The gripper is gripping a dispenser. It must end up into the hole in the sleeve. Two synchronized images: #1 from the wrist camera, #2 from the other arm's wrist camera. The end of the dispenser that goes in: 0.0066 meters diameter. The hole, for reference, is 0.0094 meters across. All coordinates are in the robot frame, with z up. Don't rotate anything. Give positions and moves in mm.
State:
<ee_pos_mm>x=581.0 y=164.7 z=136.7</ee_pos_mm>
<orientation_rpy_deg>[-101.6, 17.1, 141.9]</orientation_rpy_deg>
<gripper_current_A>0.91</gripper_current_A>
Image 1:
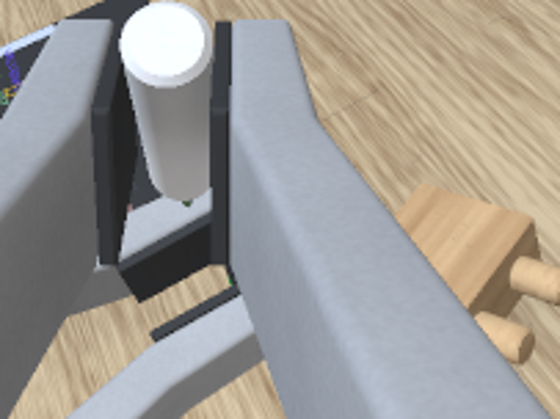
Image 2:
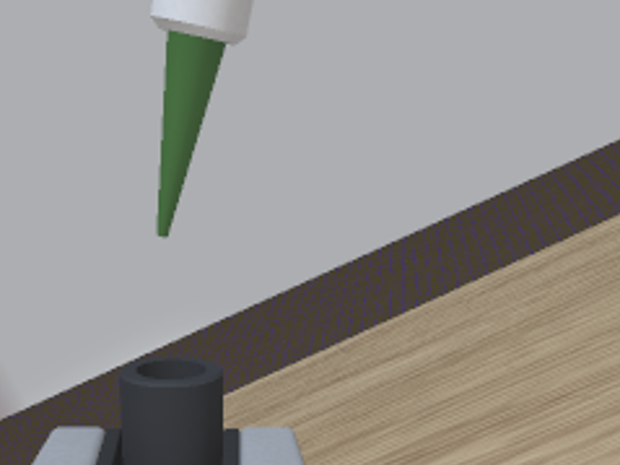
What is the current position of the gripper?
x=581.0 y=164.7 z=136.7
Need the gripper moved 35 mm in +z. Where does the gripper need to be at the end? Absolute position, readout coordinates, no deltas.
x=581.0 y=164.7 z=171.7
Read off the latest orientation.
[-101.6, 17.1, 141.9]
